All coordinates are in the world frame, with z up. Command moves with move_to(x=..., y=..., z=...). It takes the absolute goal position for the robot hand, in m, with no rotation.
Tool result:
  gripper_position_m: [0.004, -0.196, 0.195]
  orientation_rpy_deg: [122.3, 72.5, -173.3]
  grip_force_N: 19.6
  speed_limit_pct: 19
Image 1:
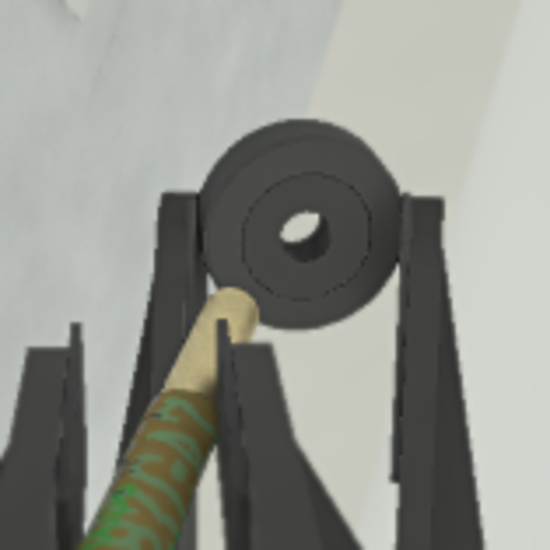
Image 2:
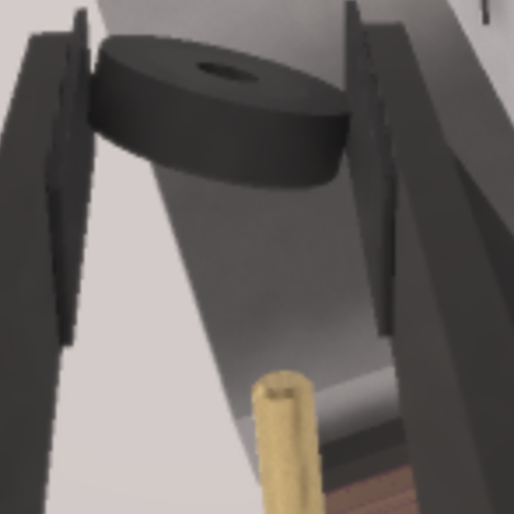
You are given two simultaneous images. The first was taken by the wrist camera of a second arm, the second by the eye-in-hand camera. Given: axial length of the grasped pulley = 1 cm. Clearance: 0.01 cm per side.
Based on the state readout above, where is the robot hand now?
[0.004, -0.196, 0.195]
